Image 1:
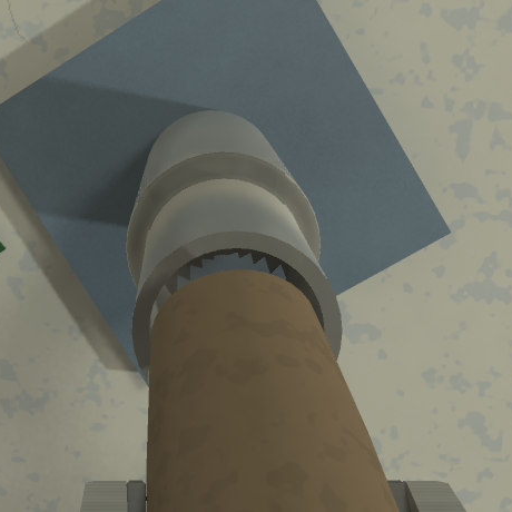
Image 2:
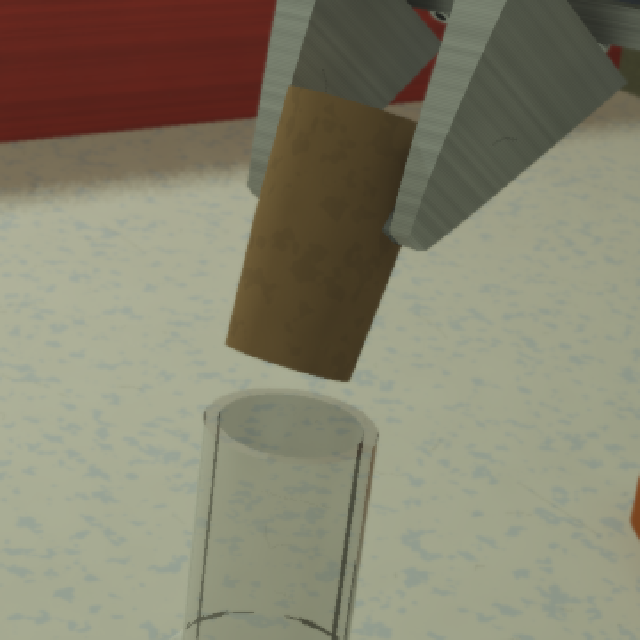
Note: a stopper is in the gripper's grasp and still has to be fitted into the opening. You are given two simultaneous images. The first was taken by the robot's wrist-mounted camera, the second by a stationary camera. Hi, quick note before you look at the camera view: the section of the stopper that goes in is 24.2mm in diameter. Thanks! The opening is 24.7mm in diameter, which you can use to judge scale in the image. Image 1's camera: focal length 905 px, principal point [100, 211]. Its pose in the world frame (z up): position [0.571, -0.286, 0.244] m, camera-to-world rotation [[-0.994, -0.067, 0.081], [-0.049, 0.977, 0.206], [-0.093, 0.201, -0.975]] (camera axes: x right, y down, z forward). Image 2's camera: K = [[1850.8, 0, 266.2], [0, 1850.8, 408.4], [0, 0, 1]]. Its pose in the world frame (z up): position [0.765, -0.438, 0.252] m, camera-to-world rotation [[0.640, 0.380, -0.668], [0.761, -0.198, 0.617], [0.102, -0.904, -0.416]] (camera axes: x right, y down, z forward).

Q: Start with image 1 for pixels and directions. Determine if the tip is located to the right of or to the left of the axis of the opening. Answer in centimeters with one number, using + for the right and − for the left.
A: -0.04
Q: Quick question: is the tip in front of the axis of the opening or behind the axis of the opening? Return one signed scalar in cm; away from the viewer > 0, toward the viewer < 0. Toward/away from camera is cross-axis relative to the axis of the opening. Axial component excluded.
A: -0.38
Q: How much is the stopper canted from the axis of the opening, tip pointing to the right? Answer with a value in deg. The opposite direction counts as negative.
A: -1
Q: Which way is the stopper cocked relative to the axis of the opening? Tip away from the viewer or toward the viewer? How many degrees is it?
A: toward, 21°
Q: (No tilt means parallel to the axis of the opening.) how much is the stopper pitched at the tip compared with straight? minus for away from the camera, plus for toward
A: +21°
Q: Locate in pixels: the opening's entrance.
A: [235, 332]
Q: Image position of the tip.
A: [233, 337]
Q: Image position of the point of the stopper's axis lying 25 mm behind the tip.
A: [263, 492]
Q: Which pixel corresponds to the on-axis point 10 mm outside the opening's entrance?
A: [239, 357]
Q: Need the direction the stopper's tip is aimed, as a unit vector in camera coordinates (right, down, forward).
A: [0.00, -0.53, 0.85]
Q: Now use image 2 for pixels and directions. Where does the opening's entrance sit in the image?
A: [291, 424]
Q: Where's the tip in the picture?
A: [287, 362]
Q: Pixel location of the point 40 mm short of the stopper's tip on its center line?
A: [359, 125]
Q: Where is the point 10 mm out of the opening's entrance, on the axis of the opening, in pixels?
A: [297, 370]
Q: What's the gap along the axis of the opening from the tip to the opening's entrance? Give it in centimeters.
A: 1.26 cm
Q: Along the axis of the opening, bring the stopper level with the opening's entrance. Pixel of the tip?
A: [279, 432]
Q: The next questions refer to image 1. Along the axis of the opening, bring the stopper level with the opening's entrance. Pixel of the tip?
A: [229, 307]
